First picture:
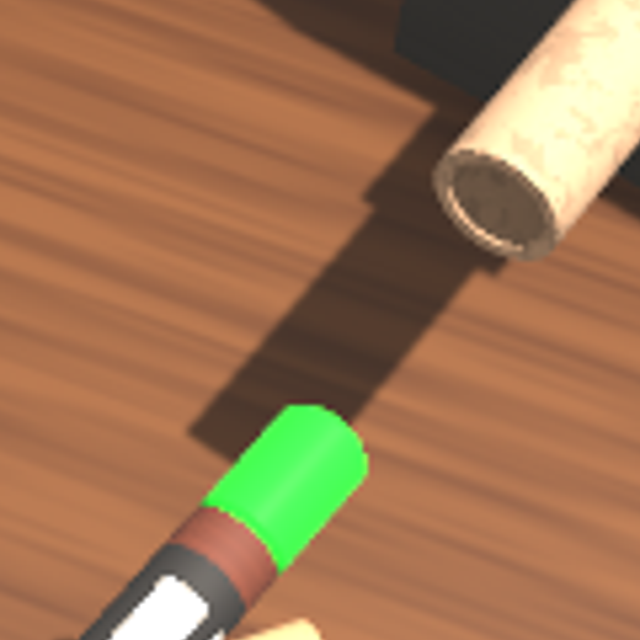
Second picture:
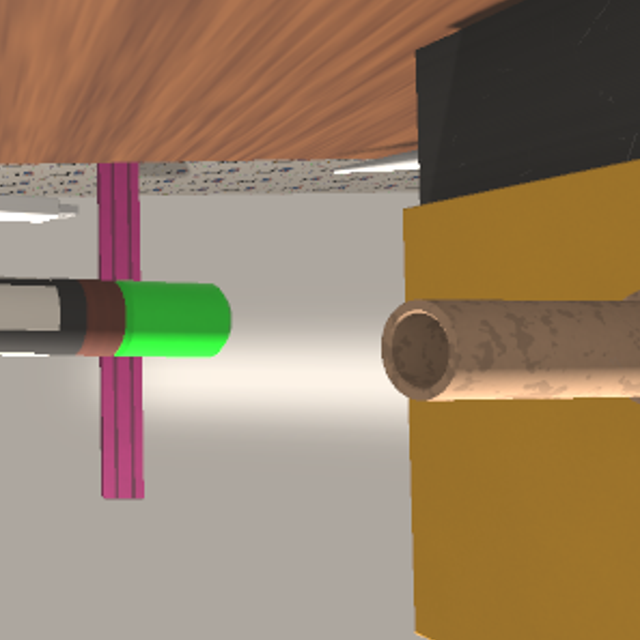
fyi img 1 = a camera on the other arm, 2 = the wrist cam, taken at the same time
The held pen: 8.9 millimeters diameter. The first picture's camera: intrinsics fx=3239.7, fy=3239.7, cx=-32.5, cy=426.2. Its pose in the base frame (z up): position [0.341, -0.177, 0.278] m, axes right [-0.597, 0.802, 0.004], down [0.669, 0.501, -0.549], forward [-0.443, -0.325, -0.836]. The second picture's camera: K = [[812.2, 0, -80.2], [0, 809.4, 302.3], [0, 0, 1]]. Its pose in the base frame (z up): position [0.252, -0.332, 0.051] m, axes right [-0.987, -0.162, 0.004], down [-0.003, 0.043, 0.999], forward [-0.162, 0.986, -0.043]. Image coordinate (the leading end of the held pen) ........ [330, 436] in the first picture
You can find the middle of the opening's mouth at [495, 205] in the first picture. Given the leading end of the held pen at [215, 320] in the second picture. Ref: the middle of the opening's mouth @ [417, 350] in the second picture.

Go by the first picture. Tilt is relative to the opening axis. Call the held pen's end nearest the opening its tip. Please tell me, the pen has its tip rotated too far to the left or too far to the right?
Too far to the right.
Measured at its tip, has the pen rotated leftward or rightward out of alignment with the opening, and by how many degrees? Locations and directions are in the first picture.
Rightward, 2°
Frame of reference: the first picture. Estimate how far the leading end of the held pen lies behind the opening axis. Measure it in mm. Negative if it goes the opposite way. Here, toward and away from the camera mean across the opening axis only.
3.4
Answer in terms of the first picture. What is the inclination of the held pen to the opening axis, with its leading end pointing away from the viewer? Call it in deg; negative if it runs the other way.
-2
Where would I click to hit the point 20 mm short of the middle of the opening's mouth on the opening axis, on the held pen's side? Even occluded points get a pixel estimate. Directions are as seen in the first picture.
[372, 356]
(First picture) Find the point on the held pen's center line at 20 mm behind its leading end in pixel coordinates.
[188, 597]
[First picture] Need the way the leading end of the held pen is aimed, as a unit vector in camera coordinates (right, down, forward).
[0.63, -0.66, 0.41]
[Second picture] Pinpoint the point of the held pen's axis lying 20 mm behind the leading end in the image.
[57, 316]
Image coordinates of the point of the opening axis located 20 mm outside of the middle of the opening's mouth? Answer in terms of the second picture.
[269, 351]
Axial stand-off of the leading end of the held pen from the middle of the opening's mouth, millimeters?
26.7 mm
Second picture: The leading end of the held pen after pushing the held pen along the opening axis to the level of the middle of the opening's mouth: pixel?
[412, 320]
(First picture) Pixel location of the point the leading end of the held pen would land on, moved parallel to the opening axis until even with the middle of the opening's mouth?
[495, 234]
